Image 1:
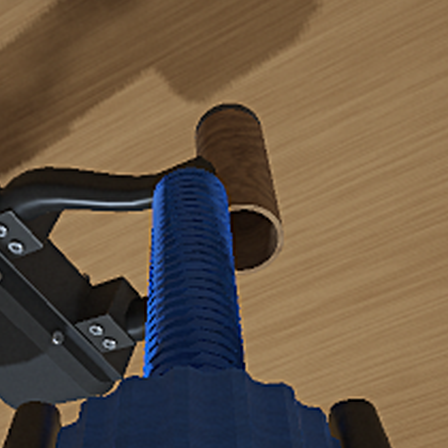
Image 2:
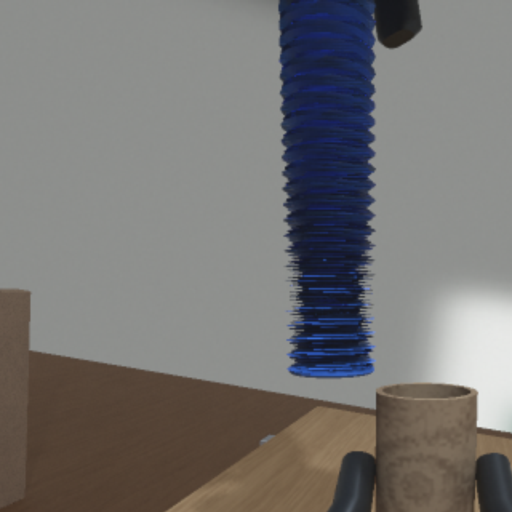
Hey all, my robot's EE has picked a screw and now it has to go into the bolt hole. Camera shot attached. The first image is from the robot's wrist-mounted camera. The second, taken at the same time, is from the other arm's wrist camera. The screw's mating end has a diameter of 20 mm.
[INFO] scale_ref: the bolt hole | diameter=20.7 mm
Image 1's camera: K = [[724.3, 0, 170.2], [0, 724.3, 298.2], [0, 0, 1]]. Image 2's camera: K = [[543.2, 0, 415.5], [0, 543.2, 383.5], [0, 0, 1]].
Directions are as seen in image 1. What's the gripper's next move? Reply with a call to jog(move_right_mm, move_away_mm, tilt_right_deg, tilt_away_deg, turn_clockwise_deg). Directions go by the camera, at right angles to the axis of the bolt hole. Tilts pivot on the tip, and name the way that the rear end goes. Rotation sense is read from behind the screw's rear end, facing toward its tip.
jog(13.1, 17.4, 0, 0, 0)

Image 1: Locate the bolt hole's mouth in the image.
(241, 240)

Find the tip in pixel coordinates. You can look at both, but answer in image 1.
(190, 199)

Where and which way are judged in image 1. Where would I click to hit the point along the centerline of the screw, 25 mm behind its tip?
(191, 252)

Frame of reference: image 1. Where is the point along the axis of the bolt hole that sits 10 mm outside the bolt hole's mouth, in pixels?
(244, 261)

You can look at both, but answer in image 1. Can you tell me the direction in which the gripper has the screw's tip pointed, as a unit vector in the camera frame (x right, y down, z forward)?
[0.01, -0.61, 0.79]

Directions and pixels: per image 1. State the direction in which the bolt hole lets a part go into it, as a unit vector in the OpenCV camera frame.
[0.01, -0.61, 0.79]

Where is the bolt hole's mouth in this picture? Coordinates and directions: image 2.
(426, 390)

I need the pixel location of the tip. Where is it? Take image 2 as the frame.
(331, 372)

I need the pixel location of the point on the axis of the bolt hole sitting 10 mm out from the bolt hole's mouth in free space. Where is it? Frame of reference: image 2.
(427, 347)

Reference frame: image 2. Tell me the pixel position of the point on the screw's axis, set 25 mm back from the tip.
(330, 259)

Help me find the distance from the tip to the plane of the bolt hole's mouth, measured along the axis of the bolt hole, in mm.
4.5

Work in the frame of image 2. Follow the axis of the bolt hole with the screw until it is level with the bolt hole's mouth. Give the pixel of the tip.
(332, 391)

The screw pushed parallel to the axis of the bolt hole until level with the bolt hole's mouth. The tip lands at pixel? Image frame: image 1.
(190, 190)

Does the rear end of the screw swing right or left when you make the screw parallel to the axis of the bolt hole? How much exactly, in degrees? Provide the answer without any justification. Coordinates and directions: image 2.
0.1 deg right
